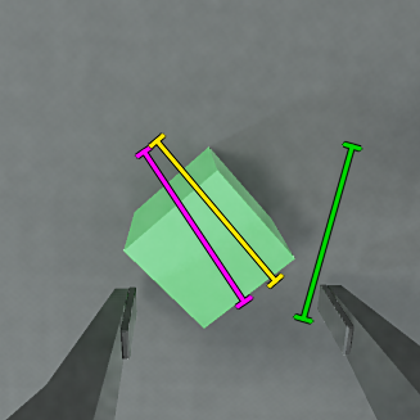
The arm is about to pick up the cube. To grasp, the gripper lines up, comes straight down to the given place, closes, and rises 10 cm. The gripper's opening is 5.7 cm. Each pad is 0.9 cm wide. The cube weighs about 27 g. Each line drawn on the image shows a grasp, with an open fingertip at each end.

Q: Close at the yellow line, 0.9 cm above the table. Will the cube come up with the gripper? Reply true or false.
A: true
